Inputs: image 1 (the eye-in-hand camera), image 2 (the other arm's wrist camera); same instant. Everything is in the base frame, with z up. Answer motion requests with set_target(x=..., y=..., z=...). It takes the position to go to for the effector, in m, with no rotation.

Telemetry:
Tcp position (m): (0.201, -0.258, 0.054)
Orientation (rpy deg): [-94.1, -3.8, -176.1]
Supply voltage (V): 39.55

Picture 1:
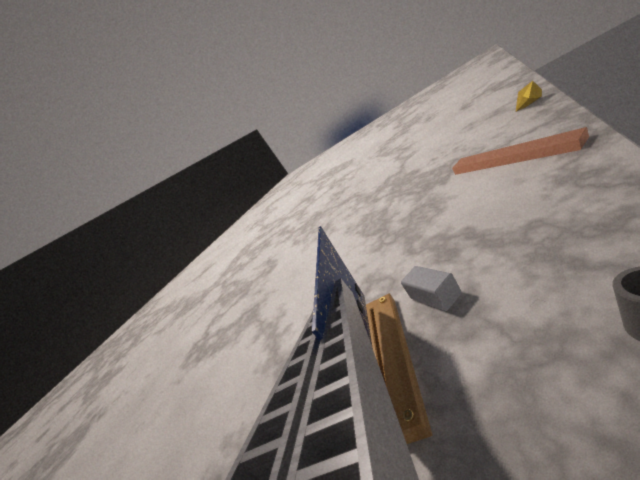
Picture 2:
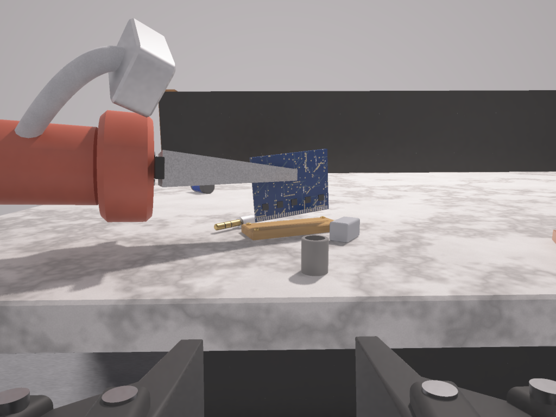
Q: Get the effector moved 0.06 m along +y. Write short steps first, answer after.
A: Now at (0.201, -0.258, 0.054)
Move by (0.000, 0.060, 0.000)
x: 0.201 + 0.000 = 0.201
y: -0.258 + 0.060 = -0.198
z: 0.054 + 0.000 = 0.054
Answer: set_target(x=0.201, y=-0.198, z=0.054)
